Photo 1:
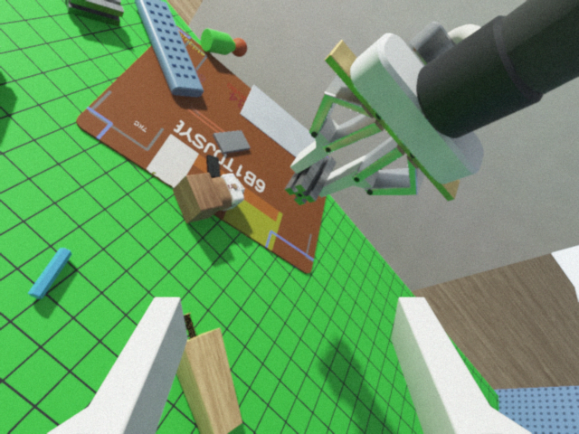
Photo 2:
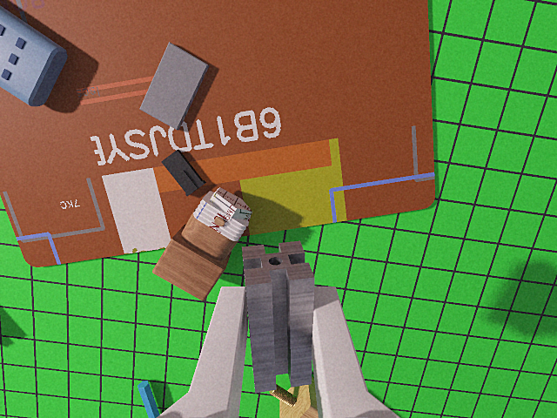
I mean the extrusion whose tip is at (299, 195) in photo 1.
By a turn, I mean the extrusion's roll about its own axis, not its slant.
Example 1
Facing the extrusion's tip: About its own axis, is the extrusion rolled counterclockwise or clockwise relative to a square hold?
clockwise
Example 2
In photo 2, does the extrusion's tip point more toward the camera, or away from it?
away
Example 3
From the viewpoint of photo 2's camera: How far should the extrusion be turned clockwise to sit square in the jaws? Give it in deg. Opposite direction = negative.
8.8
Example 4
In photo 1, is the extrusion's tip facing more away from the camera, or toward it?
toward
